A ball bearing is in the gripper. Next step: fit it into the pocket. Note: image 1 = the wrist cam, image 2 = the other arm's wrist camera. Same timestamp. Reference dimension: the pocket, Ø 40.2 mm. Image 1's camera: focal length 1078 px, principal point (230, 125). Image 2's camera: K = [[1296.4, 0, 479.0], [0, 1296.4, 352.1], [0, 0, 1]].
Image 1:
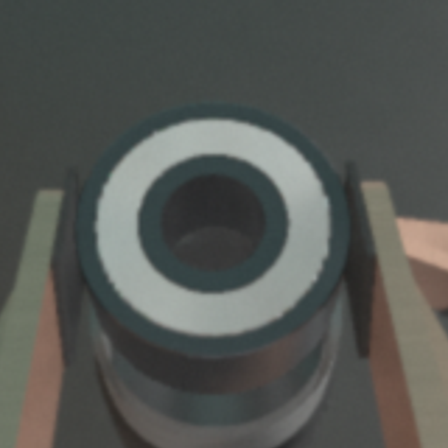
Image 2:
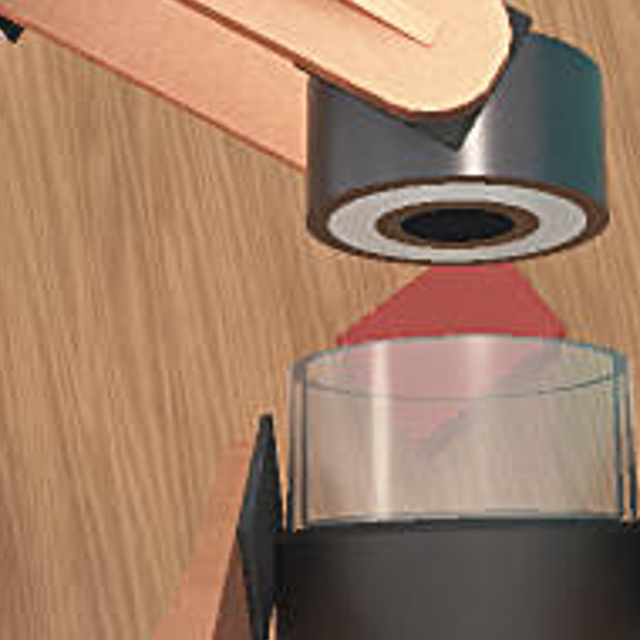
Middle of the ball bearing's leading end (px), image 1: (214, 270)
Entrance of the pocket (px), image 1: (216, 310)
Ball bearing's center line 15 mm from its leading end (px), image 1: (213, 233)
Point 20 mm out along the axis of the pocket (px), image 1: (215, 269)
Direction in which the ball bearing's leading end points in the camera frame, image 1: [0.00, 0.48, 0.88]
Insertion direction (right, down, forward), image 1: [0.00, 0.48, 0.88]
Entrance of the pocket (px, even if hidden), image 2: (460, 371)
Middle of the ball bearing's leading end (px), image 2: (457, 226)
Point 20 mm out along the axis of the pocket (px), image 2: (456, 221)
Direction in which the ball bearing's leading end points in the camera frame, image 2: [0.02, 0.98, -0.20]
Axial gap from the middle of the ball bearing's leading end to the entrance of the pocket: 19 mm
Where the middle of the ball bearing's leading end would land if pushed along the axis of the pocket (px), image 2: (461, 371)
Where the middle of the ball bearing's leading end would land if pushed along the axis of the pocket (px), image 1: (215, 310)
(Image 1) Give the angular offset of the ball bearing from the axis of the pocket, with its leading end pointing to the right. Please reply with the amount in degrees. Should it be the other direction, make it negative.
0.1
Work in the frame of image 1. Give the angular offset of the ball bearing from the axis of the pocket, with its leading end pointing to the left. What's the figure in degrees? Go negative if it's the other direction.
-0.1
